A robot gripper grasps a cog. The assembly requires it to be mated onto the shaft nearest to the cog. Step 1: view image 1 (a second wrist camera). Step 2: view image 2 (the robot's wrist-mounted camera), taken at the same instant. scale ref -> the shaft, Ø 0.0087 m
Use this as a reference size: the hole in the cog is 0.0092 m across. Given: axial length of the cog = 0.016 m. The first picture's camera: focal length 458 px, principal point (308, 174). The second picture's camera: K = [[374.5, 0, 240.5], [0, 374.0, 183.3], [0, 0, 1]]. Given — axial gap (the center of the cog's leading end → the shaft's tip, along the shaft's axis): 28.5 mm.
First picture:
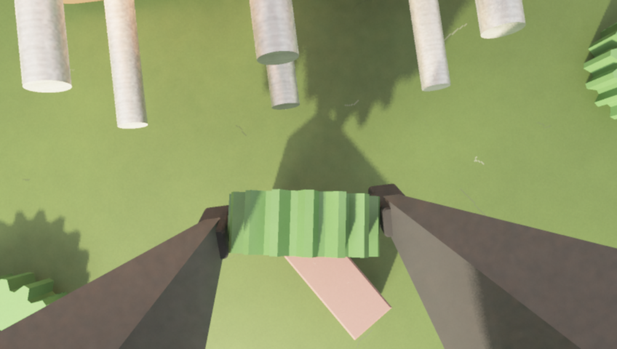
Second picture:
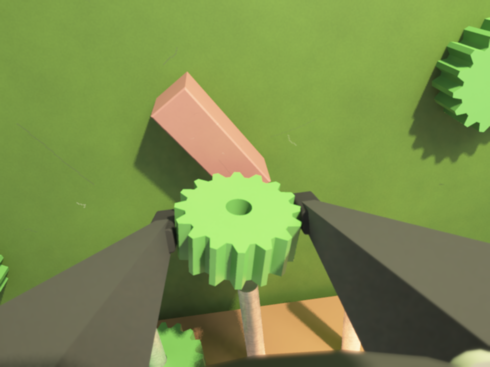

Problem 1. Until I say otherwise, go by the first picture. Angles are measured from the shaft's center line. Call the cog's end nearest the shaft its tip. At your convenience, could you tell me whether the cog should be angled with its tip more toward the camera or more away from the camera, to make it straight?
Toward
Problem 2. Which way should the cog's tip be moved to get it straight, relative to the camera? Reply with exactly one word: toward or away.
toward
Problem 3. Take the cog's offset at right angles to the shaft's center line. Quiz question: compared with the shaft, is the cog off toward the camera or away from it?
Toward it
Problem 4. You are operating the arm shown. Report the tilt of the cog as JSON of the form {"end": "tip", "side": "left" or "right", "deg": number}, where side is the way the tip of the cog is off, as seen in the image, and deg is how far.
{"end": "tip", "side": "right", "deg": 9}
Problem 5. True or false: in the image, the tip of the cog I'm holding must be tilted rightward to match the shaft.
False
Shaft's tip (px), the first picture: (285, 106)
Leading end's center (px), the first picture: (304, 196)
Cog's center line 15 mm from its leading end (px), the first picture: (303, 248)
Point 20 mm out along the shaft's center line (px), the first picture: (294, 170)
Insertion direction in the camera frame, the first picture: [-0.13, -0.99, 0.06]
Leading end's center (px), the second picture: (236, 241)
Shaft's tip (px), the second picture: (247, 284)
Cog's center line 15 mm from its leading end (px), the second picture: (238, 210)
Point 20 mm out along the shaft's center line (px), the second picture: (242, 248)
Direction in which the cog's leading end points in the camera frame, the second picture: [-0.07, 0.82, 0.57]
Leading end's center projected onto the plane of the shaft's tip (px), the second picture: (243, 295)
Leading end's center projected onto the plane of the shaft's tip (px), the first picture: (292, 101)
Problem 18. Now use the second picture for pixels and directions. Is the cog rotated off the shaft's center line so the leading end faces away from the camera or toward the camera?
Away
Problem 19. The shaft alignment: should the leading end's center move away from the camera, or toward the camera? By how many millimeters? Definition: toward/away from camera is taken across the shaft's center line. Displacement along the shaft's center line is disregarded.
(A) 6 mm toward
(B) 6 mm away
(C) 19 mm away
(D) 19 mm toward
B
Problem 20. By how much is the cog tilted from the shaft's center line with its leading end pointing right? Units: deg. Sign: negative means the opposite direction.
-9
